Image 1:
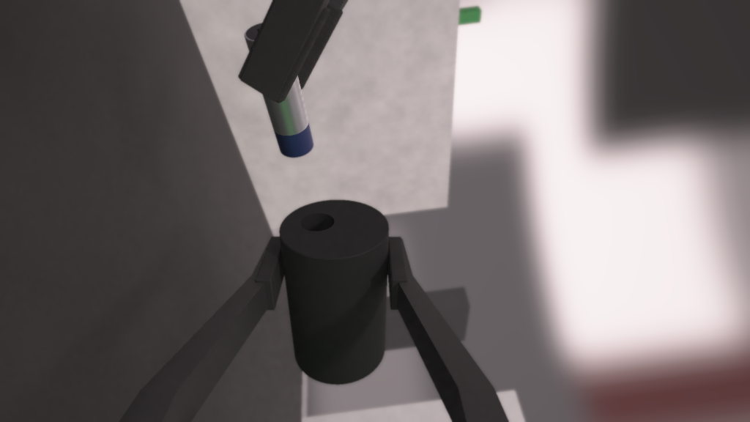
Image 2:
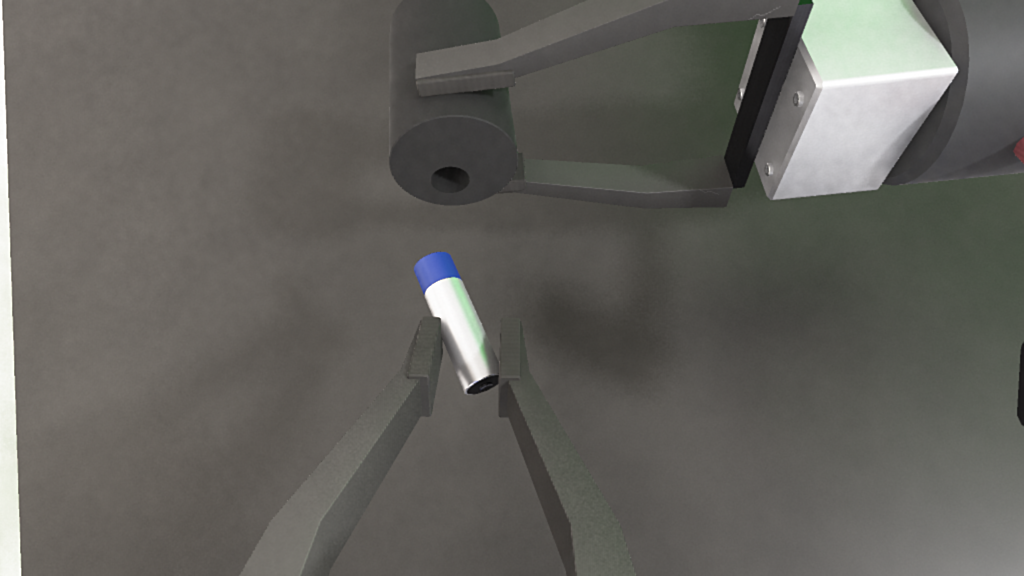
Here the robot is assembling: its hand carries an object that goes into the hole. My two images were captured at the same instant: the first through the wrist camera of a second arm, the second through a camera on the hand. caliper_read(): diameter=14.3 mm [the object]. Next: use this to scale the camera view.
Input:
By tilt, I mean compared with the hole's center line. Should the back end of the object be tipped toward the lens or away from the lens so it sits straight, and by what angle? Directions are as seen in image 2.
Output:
Toward the lens, 2°
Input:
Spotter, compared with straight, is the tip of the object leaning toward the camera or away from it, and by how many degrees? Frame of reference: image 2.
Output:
Toward the camera, 2°
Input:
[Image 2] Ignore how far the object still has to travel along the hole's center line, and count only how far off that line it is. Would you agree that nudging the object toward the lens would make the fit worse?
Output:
No
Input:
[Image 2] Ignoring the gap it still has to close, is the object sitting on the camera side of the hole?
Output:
No
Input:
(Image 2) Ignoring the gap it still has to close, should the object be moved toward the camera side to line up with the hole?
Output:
Yes
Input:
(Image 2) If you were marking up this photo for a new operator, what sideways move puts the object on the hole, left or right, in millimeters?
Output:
Right, 8.1 mm
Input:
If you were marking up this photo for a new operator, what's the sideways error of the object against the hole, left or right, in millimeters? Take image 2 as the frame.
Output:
Left, 8.1 mm
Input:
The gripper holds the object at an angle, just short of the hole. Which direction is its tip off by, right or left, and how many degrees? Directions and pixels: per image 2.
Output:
Left, 18 degrees
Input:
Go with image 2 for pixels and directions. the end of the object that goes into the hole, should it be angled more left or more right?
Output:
right
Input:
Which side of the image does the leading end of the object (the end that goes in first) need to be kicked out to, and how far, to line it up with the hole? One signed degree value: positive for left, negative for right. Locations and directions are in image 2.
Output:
-18°
